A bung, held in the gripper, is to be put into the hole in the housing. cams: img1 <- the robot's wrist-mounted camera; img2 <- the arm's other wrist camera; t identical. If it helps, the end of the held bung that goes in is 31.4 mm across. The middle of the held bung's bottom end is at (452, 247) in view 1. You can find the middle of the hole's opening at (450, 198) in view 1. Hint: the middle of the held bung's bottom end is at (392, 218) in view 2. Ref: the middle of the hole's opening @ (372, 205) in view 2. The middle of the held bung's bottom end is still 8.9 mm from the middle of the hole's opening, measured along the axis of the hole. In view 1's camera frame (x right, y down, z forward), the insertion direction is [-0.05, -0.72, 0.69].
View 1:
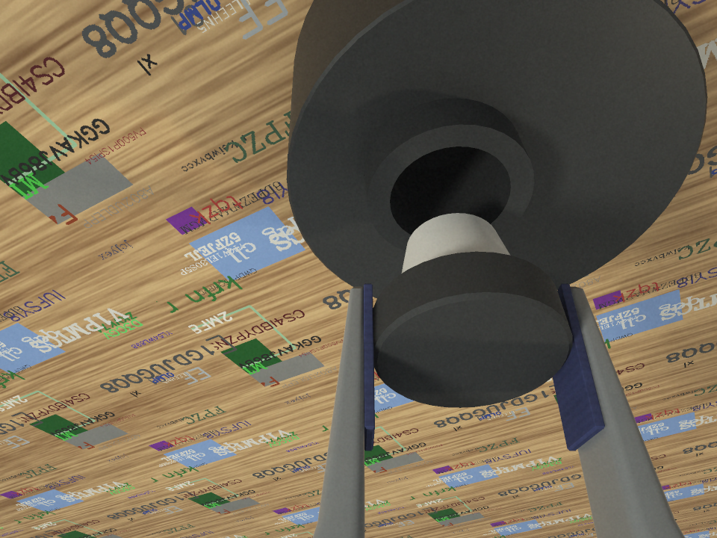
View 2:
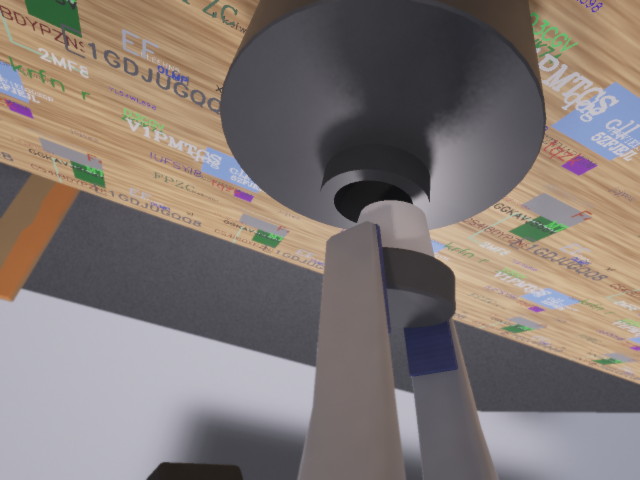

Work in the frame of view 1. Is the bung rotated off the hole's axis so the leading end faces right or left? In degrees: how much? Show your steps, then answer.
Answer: Leading end at (452, 247)
30 mm back along its center line: (467, 338)
If it were straight, that would be at (474, 338)
The difference has a component of 6.5 px left
At about 4.4 px/mm, that's 6.5 / 4.4 = 1.5 mm
Its rear end leans asin(1.5 / 30) = 3° that way, so its leading end points right
Final answer: 3° right
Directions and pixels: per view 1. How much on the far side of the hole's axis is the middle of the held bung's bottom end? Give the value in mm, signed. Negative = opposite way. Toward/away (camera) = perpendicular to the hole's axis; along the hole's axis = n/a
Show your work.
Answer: View 1: leading end at (452, 247), hole at (450, 198)
View 2: leading end at (392, 218), hole at (372, 205)
Let g be the gap along the axis, d the offset away from view 1's camera, and s the offset to the right in view 1
s ≈ -2.7 mm
In view 1 it looks 13.0 mm out along the axis: 0.65 g + 0.76 d + 0.01 s = 13.0
In view 2 it looks 3.9 mm out along the axis: 0.82 g - 0.46 d - 0.34 s = 3.9
Solving: g = 9.0 mm, d = 9.5 mm
Final answer: 9.5
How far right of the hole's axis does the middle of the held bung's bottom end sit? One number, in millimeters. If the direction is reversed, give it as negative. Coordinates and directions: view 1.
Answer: -2.7
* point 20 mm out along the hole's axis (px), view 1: (463, 250)
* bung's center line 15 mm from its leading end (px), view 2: (390, 254)
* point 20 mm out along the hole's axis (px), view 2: (367, 248)
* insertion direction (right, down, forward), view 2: [0.18, -0.86, 0.48]
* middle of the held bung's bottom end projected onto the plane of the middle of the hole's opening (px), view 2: (394, 199)
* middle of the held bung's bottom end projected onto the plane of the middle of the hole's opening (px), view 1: (446, 225)
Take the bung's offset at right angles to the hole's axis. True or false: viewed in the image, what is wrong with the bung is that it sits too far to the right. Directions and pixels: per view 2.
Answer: True
